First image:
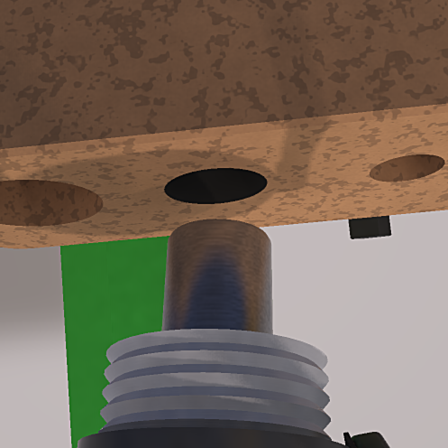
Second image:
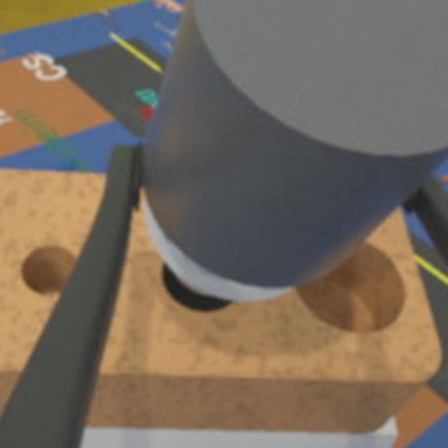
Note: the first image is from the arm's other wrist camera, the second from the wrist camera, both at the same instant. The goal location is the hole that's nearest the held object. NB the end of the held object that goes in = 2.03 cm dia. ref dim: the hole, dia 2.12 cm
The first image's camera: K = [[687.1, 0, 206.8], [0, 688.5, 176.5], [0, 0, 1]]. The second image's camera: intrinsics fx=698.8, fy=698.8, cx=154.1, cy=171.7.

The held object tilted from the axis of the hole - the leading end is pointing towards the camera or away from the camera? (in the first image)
Away
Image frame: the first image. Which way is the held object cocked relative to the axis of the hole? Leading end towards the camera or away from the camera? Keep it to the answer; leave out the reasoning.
Away
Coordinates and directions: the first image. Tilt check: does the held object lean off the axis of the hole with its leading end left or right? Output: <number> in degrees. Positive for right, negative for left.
5
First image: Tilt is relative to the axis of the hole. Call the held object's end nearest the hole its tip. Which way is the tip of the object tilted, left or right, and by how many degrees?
Right, 5 degrees
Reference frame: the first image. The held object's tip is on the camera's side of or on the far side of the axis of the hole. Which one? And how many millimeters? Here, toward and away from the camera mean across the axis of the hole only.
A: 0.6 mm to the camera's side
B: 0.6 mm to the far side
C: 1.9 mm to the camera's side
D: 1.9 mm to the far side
C
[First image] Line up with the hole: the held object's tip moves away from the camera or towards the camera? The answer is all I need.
Away
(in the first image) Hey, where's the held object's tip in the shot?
(219, 240)
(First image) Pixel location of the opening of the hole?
(215, 187)
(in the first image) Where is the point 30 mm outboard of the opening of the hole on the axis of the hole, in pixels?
(227, 335)
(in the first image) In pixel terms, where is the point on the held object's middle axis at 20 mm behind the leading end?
(217, 341)
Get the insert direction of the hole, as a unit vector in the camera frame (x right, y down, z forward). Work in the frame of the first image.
[-0.07, -0.93, 0.36]
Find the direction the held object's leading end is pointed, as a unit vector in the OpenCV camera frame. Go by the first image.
[0.03, -0.87, 0.49]
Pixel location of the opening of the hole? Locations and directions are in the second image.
(202, 275)
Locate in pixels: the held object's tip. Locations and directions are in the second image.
(209, 257)
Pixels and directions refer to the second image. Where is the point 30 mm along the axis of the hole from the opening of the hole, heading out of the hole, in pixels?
(220, 206)
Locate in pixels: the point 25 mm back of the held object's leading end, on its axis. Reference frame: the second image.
(236, 209)
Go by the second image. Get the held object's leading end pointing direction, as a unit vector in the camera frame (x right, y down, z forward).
[-0.17, 0.50, 0.85]
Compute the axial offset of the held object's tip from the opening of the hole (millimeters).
11.7
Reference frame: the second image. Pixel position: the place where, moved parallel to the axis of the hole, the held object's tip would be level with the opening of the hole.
(202, 281)
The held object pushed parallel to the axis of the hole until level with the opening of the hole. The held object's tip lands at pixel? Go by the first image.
(215, 184)
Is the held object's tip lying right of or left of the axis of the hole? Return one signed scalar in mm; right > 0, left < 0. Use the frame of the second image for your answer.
0.5
